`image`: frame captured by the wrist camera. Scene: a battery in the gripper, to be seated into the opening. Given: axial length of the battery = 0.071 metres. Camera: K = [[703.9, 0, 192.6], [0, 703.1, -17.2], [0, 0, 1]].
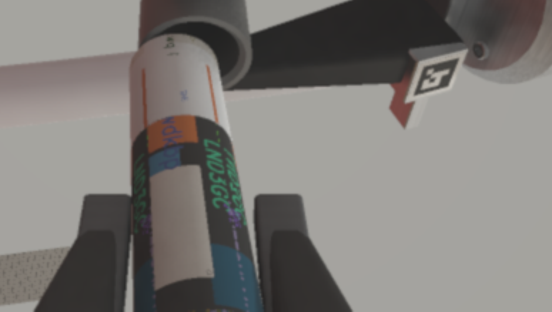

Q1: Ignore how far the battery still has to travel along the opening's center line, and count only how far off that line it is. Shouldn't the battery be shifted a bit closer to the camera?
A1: Yes
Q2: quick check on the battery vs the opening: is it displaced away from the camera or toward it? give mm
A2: away from the camera, 1.8 mm
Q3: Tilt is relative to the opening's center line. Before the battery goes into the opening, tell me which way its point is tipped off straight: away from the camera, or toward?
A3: Away
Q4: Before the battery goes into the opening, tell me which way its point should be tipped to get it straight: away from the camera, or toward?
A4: Toward
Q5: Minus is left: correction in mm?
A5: 5.1 mm
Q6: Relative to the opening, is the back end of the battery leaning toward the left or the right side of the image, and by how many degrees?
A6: Toward the right side, 4 degrees
